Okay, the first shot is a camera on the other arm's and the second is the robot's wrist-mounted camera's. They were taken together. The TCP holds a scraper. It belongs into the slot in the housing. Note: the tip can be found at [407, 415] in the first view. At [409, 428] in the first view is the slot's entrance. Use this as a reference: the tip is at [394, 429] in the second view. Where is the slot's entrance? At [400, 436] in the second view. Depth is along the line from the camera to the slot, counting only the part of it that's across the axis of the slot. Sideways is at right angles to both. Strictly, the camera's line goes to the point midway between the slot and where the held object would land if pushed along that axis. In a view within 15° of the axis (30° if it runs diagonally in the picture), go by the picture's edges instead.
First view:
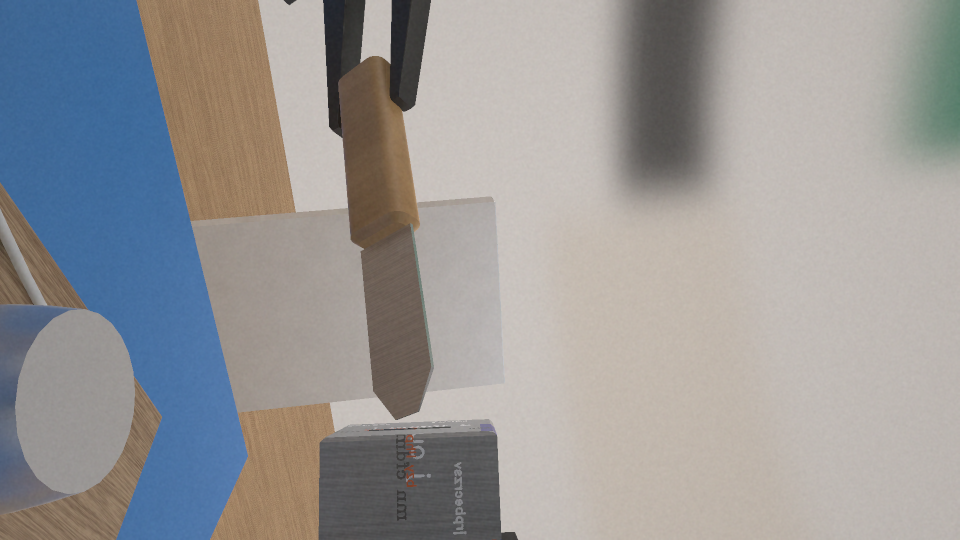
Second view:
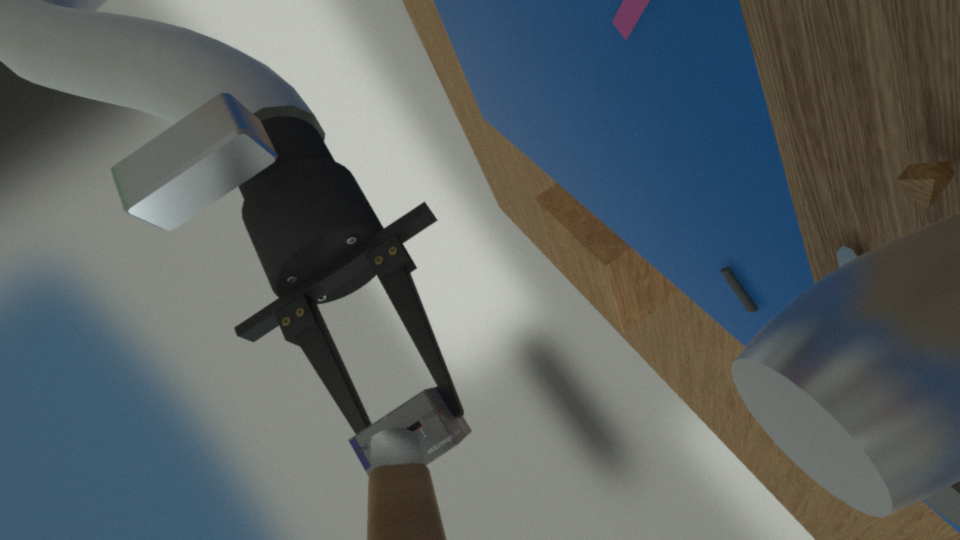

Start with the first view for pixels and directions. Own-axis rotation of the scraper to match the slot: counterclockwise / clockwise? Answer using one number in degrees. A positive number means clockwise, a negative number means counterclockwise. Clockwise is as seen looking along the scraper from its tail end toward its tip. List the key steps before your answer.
Across its tip, its midline runs from [396, 420] to [418, 411]
Matched to the slot, that would run from [392, 418] to [421, 413]
So it's rolled about 32° clockwise
Answer: -32
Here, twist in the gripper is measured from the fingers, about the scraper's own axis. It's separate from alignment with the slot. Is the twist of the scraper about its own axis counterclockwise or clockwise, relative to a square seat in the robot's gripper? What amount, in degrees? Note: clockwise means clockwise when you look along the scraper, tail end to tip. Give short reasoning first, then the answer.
Across its tip, its midline runs from [396, 420] to [418, 411]
Square in the fingers, that would run from [395, 420] to [418, 411]
So it's rolled about 1° clockwise
Answer: clockwise, 1°
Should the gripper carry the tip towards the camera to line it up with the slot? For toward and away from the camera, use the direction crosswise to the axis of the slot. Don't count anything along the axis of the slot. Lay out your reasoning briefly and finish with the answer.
The first view: tip at [407, 415], slot at [409, 428]
The second view: tip at [394, 429], slot at [400, 436]
Let g be the gap along the axis, d the offset away from the first view's camera, and s the offset to the right in the first view
s ≈ -0.4 mm
In the first view it looks 2.7 mm out along the axis: 0.99 g + 0.11 d = 2.7
In the second view it looks -3.5 mm across the axis (down is positive): 0.98 d + 0.22 s = -3.5
Solving: g = 3.1 mm, d = -3.5 mm
Answer: no
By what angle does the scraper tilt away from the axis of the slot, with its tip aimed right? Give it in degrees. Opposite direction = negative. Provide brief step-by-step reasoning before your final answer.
Tip at [407, 415]
50 mm back along its center line: [384, 223]
If it were straight, that would be at [403, 189]
The difference has a component of 21.3 px left
At about 4.18 px/mm, that's 21.3 / 4.18 = 5.1 mm
Its tail end leans asin(5.1 / 50) = 6° that way, so its tip points right
Answer: +6
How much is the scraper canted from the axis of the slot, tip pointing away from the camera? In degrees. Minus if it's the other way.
-21
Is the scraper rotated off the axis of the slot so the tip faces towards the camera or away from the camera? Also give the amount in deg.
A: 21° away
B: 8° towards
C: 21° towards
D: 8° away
C
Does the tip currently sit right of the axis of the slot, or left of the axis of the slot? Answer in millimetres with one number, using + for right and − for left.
-0.4
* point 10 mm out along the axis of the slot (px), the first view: [408, 382]
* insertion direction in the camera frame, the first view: [0.04, 0.99, -0.16]
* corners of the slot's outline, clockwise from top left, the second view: [379, 446], [419, 420], [422, 425], [382, 452]
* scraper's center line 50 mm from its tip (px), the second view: [400, 486]
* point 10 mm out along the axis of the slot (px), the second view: [393, 439]
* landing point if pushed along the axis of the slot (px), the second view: [396, 428]
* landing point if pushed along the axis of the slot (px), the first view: [407, 430]
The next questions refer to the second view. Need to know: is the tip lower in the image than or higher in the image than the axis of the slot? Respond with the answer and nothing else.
higher
